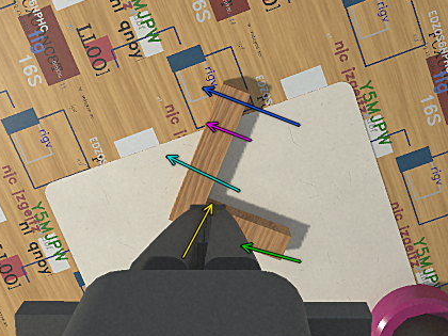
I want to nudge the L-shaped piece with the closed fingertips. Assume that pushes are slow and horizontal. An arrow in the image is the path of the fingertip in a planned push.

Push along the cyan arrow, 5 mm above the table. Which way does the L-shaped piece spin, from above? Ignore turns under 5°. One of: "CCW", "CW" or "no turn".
no turn
